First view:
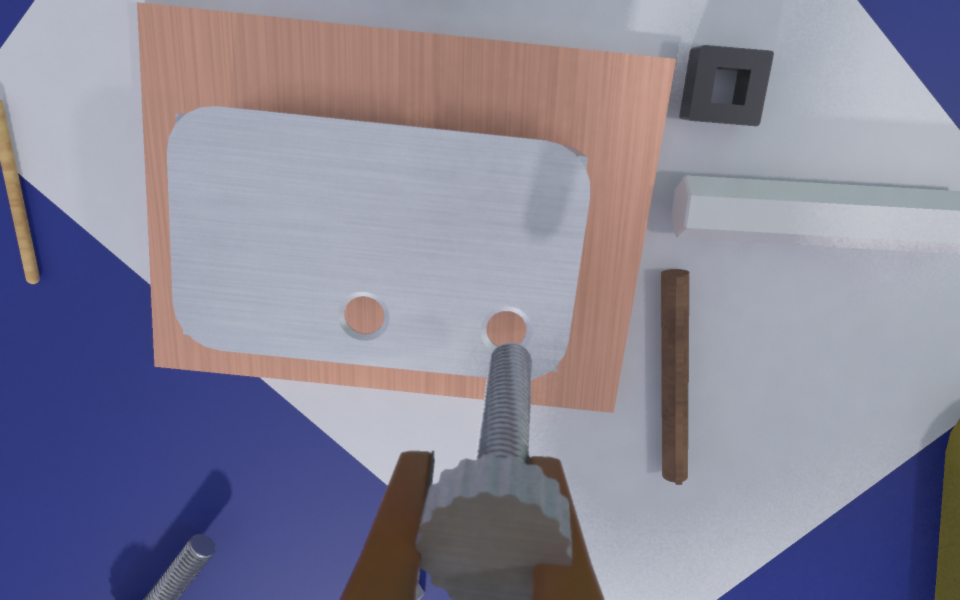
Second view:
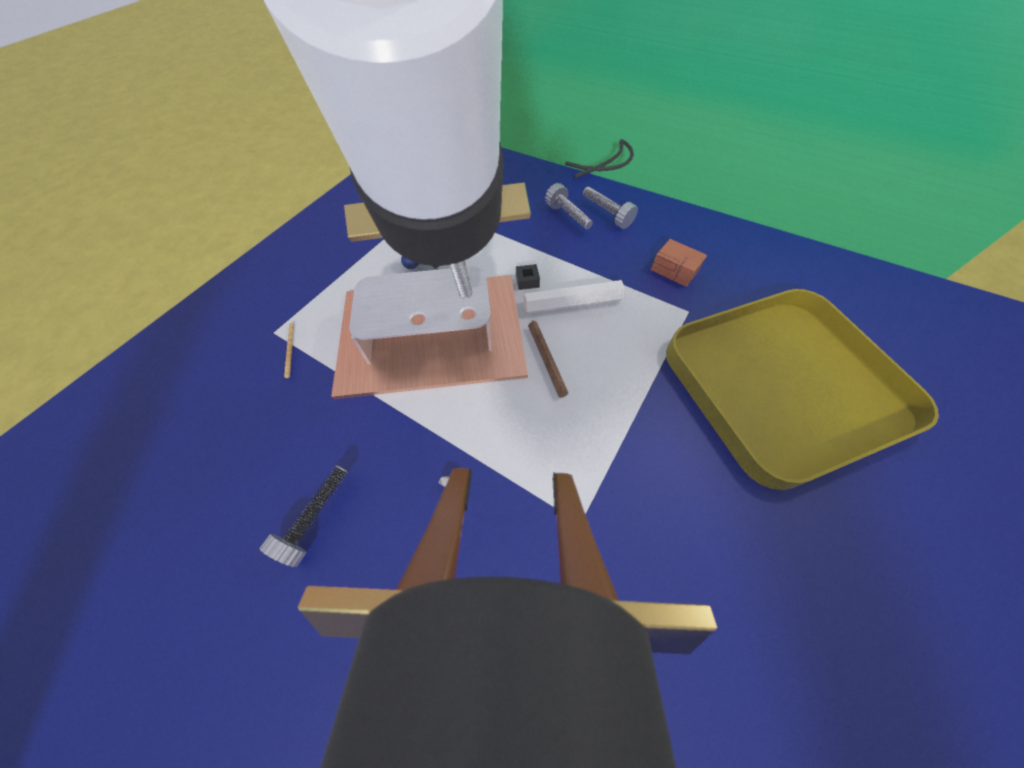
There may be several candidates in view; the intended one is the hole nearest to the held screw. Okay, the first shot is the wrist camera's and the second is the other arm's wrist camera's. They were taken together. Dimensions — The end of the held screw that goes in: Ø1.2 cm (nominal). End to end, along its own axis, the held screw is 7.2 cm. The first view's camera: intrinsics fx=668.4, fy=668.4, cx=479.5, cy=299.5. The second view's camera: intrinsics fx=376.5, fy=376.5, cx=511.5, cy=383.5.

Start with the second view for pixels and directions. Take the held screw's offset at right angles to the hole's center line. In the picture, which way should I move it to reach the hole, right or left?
left

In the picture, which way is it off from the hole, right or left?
right

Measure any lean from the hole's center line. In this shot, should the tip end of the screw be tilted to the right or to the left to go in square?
It should be tilted to the left.

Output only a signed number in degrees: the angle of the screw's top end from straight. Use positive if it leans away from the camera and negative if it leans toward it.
-7
